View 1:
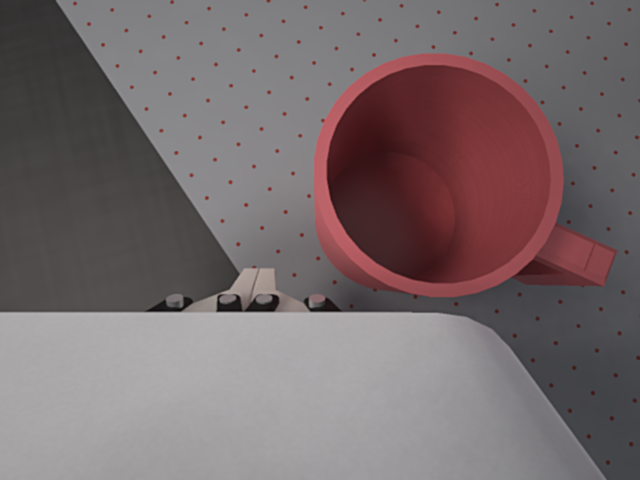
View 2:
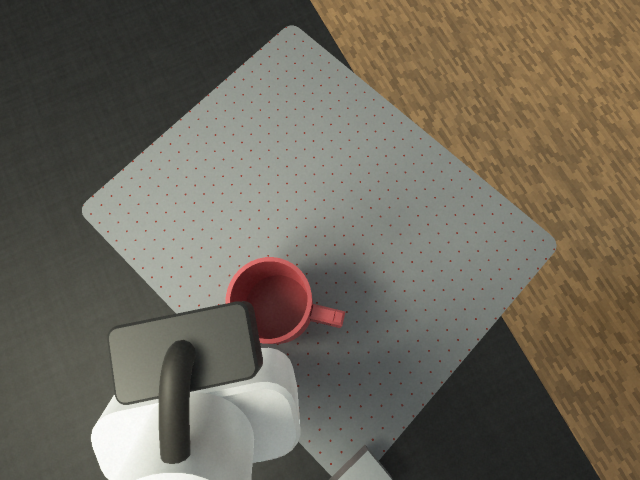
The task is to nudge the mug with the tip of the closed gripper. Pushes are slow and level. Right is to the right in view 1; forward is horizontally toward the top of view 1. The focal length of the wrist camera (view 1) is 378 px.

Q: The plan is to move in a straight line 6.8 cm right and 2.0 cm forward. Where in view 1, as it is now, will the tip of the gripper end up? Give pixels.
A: (446, 241)

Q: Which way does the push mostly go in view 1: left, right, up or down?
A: right

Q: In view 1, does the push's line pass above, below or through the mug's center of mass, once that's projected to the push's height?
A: Below it

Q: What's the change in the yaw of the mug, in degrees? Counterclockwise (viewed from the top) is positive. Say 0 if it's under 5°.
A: 42

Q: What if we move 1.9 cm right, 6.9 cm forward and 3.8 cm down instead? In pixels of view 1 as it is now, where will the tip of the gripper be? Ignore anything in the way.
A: (315, 148)

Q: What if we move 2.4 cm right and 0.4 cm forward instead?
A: (329, 283)
